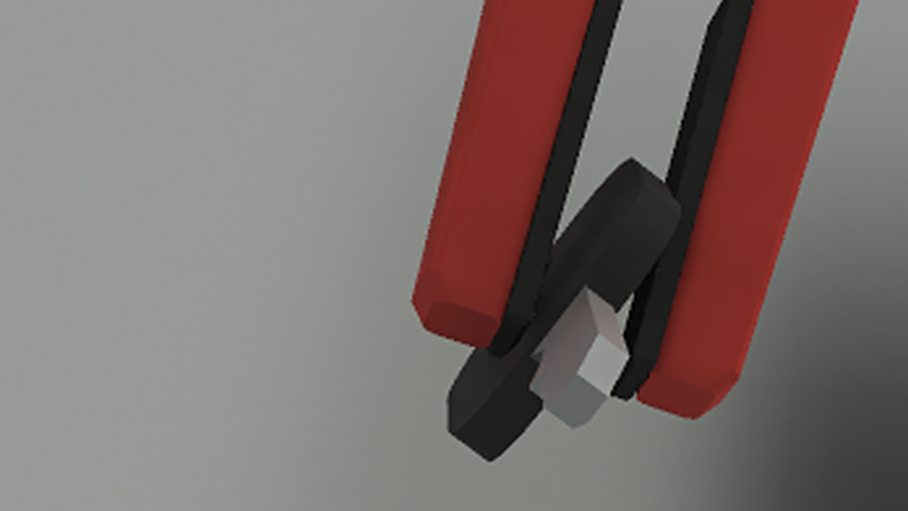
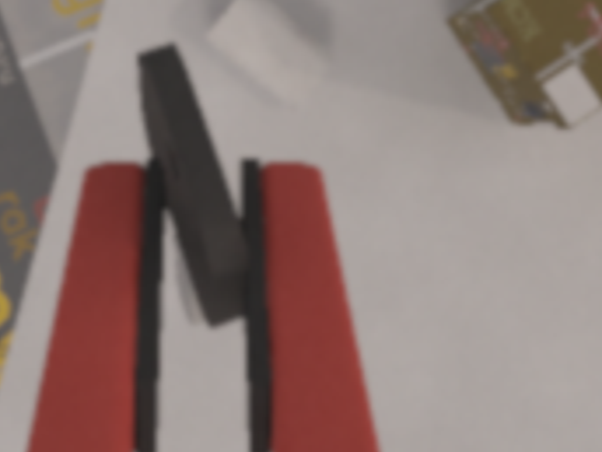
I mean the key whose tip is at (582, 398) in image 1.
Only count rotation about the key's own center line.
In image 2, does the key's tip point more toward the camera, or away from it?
away

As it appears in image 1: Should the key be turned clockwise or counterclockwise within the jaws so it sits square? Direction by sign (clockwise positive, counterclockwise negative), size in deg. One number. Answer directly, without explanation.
-18
